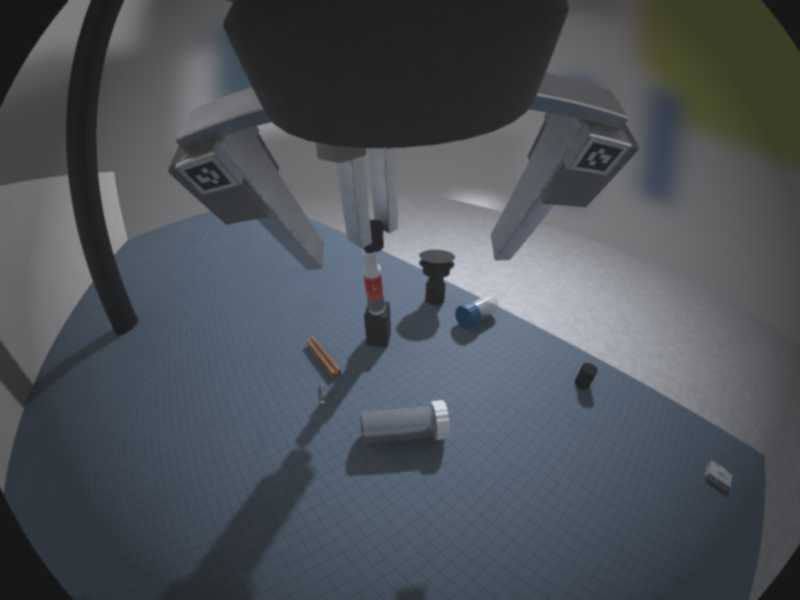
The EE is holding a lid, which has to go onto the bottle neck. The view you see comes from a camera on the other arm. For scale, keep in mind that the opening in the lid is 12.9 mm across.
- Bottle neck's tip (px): x=369, y=251
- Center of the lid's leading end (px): x=373, y=246
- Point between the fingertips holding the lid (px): x=373, y=235
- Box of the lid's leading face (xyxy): [362, 241, 384, 253]
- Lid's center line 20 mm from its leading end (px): x=371, y=225
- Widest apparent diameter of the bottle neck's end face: 13 px
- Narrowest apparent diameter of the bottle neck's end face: 7 px
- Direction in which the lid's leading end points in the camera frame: [-0.03, 0.72, 0.69]
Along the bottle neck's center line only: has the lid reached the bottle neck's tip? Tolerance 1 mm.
No
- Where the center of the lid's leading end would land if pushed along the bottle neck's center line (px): x=374, y=253
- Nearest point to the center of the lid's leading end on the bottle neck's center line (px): x=368, y=244
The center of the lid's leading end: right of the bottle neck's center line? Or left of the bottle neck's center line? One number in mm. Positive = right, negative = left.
3.6
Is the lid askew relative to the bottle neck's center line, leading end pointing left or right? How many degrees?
Left, 1 degree
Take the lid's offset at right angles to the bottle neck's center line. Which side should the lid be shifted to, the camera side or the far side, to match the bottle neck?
The far side, 4.4 mm.
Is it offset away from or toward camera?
Toward
